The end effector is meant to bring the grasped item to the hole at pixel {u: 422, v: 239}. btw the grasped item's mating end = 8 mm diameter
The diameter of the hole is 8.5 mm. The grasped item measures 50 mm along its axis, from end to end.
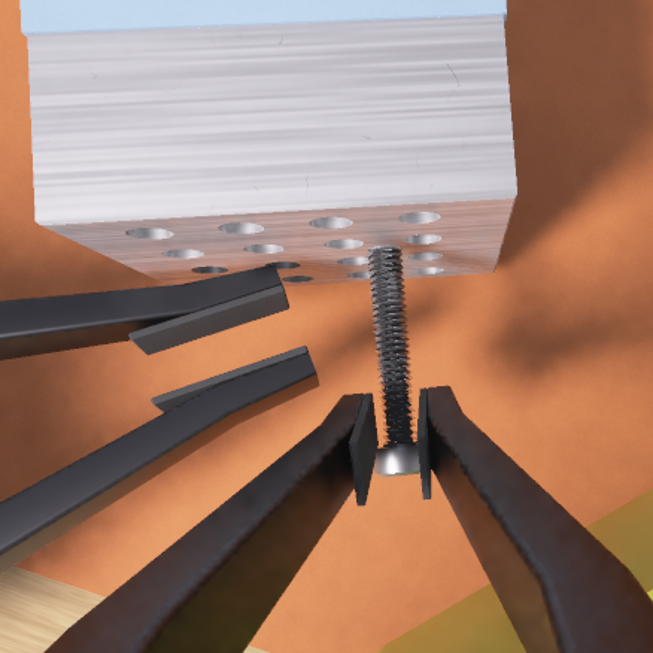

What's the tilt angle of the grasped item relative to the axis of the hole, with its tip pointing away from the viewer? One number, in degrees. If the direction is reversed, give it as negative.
0
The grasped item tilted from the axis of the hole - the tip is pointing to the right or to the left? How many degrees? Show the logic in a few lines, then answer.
Tip at (384, 248)
50 mm back along its center line: (402, 472)
If it were straight, that would be at (400, 473)
The difference has a component of 2.9 px to the right
At about 4.59 px/mm, that's 2.9 / 4.59 = 0.6 mm
Its tail end leans asin(0.6 / 50) = 1° that way, so its tip points to the left
So: left, 1 deg
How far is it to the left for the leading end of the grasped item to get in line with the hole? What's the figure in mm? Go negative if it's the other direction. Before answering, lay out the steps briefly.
Tip at (384, 248), hole at (422, 239)
Gap along the axis ≈ 1.5 mm
Pushed straight in, it lands at (383, 242)
Its miss has a component of 38.9 px to the left
Scale that way ≈ 4.5 px/mm
Offset = 38.9 / 4.5 = 8.6 mm
So: -8.6
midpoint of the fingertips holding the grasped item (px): (399, 416)
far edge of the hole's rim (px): (422, 243)
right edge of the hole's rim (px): (441, 238)
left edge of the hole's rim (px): (403, 240)
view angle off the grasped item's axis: 77 deg
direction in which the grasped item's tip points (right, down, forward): [-0.09, -0.99, 0.05]
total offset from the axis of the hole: 8.7 mm
